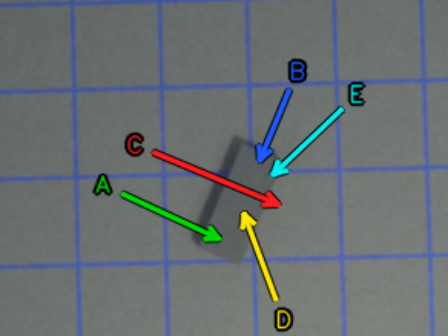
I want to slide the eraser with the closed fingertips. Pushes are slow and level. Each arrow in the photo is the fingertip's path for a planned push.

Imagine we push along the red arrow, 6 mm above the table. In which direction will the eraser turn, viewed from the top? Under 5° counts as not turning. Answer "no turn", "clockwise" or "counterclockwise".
clockwise

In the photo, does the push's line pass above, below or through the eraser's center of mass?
Above it

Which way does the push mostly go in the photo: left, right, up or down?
right

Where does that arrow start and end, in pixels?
From [154, 152] to [277, 204]
